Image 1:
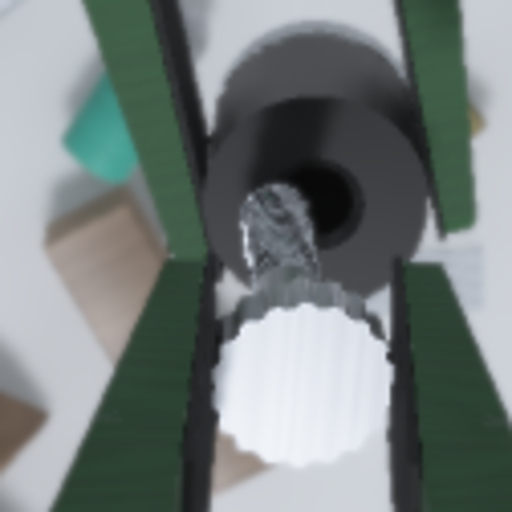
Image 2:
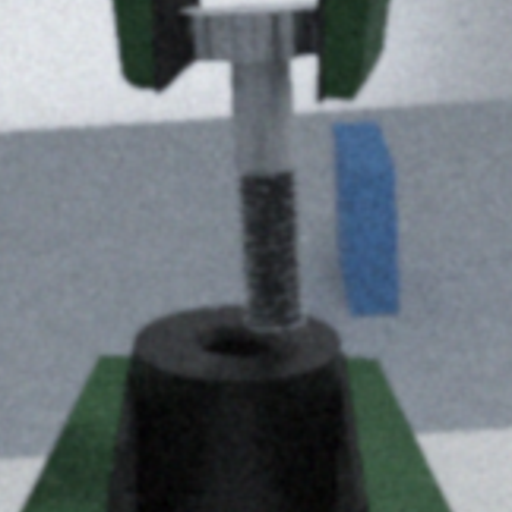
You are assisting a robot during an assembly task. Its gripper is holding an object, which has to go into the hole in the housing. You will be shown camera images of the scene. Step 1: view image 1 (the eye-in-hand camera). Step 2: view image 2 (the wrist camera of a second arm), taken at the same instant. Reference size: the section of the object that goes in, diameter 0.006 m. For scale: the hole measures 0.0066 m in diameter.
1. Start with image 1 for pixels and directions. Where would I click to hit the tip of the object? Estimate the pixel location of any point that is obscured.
(274, 213)
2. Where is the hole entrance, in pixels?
(316, 205)
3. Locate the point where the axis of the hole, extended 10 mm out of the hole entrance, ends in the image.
(316, 245)
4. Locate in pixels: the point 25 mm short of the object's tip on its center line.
(297, 355)
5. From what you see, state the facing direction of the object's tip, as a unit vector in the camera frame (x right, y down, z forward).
[-0.08, -0.50, 0.86]
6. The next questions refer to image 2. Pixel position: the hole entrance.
(237, 340)
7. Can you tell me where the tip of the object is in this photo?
(275, 325)
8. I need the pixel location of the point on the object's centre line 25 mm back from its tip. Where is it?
(260, 59)
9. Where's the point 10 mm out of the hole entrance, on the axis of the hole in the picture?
(237, 241)
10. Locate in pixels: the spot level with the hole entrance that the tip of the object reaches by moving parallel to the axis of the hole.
(275, 342)
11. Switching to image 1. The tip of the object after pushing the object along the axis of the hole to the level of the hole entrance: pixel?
(275, 206)
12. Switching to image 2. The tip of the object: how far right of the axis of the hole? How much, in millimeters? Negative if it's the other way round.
+3.6
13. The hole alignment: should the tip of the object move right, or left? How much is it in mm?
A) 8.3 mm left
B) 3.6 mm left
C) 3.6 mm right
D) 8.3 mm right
B
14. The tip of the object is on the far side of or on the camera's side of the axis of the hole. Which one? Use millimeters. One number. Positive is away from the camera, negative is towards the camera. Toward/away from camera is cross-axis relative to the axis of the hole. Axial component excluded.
-0.6
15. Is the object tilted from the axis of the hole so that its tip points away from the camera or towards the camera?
towards
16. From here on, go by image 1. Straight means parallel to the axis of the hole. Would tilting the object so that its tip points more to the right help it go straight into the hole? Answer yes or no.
yes
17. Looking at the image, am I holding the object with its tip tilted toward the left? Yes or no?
Yes
